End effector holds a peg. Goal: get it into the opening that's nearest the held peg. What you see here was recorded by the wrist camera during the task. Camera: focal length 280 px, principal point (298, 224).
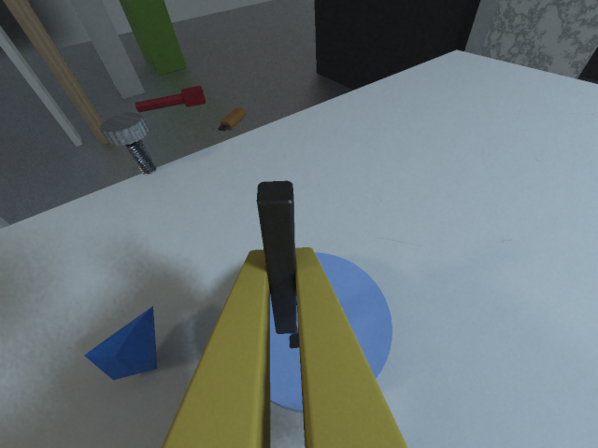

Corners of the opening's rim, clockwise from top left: (287, 328), (306, 326), (308, 346), (288, 348)
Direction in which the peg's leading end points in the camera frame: [0.00, 0.71, 0.70]
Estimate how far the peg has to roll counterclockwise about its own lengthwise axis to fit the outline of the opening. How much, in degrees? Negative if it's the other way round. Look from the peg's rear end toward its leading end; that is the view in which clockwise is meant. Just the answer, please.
1
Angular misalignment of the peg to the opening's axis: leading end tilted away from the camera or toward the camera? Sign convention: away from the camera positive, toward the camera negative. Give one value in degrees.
-2
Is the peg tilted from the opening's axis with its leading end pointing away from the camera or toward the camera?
Toward
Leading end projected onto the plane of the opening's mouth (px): (289, 337)
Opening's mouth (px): (297, 337)
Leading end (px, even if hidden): (286, 323)
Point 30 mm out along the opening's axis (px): (290, 301)
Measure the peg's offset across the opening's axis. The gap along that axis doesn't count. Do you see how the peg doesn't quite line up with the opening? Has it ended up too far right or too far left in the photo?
It's ended up too far left.
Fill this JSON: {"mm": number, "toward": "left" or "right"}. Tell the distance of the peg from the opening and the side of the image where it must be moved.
{"mm": 3, "toward": "right"}
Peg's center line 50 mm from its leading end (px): (277, 224)
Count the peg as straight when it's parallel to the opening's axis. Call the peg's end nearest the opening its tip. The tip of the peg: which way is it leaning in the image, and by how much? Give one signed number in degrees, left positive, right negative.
5°
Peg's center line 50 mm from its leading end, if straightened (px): (261, 232)
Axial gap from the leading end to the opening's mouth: 13 mm
